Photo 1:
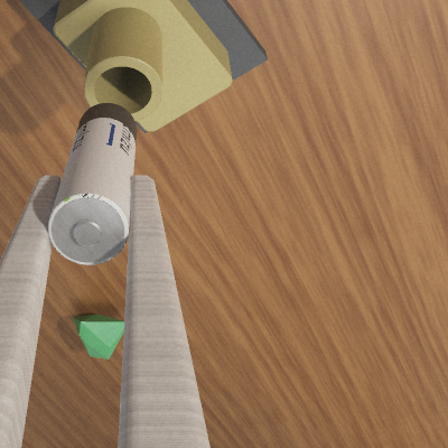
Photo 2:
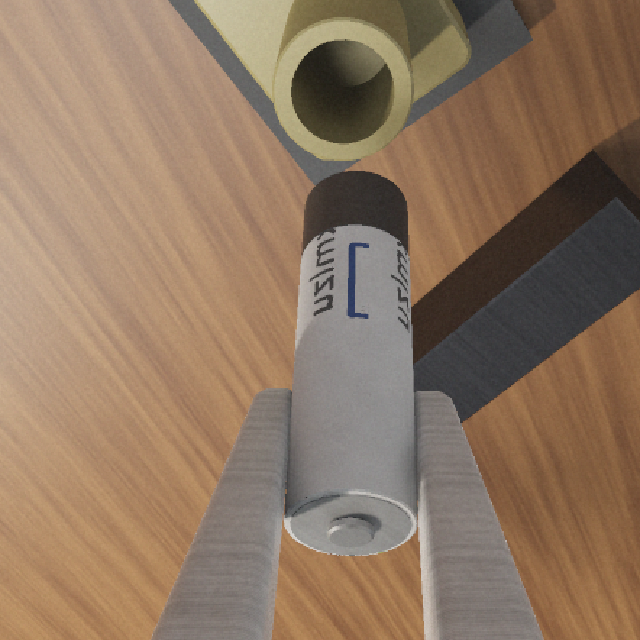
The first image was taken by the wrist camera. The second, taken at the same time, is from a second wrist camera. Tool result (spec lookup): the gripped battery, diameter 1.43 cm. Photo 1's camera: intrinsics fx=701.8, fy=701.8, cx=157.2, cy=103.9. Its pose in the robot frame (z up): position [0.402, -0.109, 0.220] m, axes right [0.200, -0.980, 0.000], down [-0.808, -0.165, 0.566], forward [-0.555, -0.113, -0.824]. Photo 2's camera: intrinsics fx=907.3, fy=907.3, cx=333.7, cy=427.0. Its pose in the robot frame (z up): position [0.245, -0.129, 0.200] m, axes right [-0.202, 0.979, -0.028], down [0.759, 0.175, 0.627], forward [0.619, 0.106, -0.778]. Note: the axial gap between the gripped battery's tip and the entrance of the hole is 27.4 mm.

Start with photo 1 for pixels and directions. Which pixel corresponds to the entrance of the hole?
(123, 91)
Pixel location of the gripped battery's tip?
(107, 129)
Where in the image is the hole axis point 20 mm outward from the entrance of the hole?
(120, 133)
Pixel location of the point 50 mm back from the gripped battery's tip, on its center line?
(88, 231)
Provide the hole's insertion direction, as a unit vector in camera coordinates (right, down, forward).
[0.00, -0.57, 0.82]
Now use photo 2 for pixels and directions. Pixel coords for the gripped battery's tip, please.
(356, 210)
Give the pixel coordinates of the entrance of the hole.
(342, 93)
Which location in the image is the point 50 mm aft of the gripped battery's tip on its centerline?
(350, 527)
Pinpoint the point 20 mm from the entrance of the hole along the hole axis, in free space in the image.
(339, 142)
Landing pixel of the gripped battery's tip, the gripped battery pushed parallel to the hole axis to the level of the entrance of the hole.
(357, 135)
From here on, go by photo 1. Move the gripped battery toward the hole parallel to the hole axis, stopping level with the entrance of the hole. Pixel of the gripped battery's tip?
(113, 70)
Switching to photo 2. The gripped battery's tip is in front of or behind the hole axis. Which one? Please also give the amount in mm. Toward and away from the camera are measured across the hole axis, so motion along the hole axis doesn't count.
Behind, 6.7 mm
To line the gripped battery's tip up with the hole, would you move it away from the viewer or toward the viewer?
Toward
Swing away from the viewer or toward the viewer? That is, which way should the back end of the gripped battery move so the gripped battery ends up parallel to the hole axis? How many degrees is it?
Toward, 16 degrees
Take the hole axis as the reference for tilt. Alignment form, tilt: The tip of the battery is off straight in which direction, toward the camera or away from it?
The tip is off straight by 16° toward the camera.
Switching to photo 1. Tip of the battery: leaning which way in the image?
Right
